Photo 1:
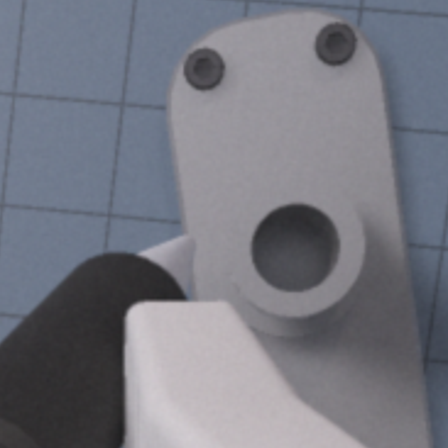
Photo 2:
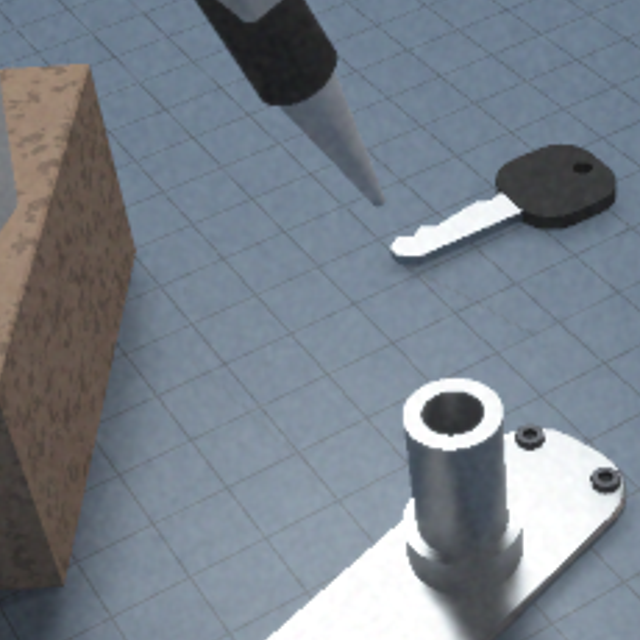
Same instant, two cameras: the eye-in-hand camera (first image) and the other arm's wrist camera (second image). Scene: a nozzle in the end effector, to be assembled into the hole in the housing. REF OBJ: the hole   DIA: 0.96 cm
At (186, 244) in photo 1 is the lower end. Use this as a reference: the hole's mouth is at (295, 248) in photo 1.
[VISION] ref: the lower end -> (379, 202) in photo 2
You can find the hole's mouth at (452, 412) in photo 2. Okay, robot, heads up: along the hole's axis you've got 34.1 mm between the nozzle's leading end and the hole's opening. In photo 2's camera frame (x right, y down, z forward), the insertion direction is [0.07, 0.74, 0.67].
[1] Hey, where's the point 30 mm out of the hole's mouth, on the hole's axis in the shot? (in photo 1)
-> (303, 229)
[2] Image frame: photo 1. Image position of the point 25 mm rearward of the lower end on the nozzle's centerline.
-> (117, 327)
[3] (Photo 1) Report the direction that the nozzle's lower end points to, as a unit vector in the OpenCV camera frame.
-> [0.32, -0.44, 0.84]
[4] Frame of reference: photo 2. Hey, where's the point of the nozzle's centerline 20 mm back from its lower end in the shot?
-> (311, 95)
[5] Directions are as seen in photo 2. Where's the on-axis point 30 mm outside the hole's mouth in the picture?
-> (438, 255)
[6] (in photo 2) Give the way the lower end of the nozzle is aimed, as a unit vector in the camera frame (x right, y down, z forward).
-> [0.42, 0.64, 0.65]
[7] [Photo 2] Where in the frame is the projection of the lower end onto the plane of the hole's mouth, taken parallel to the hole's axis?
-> (400, 382)
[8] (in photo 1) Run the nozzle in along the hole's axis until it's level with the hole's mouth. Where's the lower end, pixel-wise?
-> (197, 263)
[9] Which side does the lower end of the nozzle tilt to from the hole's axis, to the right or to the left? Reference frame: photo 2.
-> Right
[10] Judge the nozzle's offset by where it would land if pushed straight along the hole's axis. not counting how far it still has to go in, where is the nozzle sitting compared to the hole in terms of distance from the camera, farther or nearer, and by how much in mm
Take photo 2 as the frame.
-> farther, 7.7 mm
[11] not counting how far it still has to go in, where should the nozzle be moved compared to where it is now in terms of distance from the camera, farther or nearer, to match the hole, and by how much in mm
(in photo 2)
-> nearer, 7.7 mm
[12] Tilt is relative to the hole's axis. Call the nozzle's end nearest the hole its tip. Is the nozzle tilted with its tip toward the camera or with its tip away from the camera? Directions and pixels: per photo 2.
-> It's tilted 2° with its tip away from the camera.
